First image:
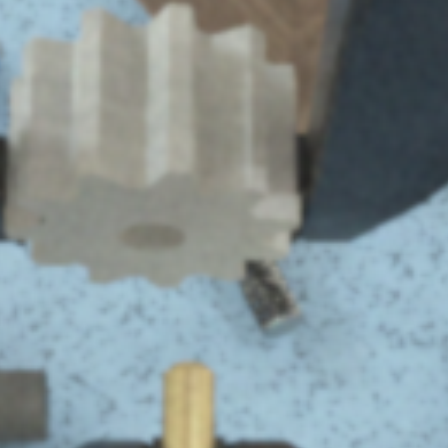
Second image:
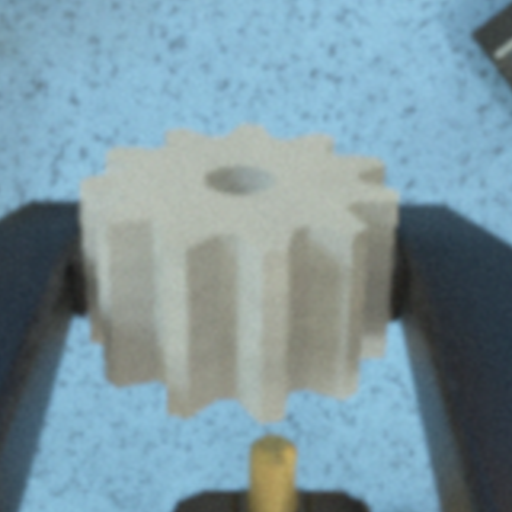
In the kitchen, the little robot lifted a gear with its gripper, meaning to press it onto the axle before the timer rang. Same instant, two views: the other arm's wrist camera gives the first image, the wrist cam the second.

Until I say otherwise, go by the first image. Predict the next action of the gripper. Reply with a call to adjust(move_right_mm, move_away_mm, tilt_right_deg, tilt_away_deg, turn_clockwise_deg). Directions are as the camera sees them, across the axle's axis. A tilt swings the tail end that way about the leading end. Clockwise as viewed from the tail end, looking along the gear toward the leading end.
adjust(3.9, -0.1, 0, 0, 0)
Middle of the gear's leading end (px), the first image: (152, 237)
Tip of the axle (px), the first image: (189, 366)
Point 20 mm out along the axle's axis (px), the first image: (189, 189)
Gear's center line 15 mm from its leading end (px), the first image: (154, 111)
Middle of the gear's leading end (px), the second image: (238, 333)
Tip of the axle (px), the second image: (273, 443)
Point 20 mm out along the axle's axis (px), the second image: (276, 287)
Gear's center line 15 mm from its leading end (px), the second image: (239, 205)
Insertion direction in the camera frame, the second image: [-0.01, 0.91, 0.42]
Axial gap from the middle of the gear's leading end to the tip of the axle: 14 mm
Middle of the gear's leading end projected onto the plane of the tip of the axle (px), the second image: (238, 443)
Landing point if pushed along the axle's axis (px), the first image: (151, 366)
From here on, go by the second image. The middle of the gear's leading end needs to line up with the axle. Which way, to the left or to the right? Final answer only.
Right
